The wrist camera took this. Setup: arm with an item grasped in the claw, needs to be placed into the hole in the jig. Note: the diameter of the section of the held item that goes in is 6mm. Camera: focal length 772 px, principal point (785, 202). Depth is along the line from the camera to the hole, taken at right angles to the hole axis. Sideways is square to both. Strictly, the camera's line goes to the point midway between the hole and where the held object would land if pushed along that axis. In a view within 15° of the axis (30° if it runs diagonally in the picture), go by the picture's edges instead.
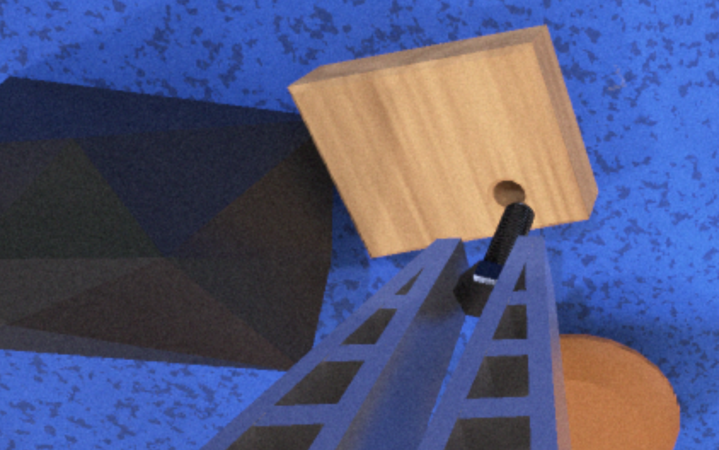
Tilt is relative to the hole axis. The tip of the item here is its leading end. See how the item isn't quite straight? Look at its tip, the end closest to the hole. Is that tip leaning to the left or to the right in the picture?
Left
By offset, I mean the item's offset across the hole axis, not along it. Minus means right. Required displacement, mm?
3.7 mm
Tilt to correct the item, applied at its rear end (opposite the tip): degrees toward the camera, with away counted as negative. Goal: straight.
6°
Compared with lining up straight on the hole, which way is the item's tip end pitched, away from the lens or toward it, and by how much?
Toward the lens, 6°
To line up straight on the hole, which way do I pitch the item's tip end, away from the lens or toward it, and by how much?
Away from the lens, 6°
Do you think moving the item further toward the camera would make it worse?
Yes
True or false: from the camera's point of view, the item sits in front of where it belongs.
True
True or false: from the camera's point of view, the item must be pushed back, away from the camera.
True
